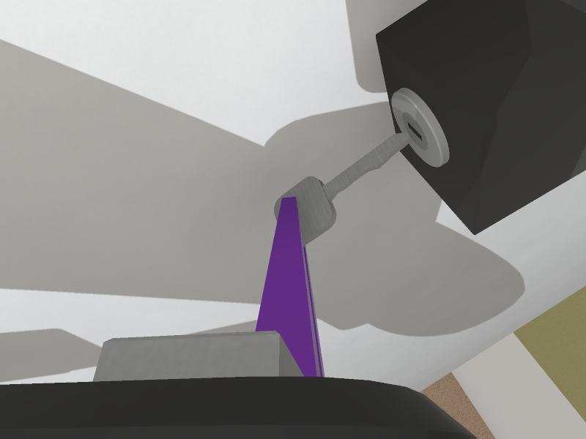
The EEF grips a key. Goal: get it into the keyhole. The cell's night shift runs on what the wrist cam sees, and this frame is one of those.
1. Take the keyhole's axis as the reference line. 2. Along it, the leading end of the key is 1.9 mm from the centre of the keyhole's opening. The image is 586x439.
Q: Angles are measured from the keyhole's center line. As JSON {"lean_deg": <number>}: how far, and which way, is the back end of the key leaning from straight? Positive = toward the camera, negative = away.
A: {"lean_deg": -18.2}

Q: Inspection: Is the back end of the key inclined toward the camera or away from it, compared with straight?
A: The back end is inclined 18.2° away from the camera.

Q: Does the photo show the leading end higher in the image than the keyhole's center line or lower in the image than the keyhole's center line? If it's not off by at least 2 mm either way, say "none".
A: none
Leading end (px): (410, 136)
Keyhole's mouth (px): (414, 131)
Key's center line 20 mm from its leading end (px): (351, 177)
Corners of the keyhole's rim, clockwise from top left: (407, 121), (421, 135), (422, 141), (408, 126)
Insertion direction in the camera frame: [0.85, -0.53, -0.09]
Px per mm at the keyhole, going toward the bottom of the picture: 3.6
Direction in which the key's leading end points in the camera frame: [0.75, -0.53, -0.39]
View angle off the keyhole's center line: 73.2°
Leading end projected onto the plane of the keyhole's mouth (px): (416, 132)
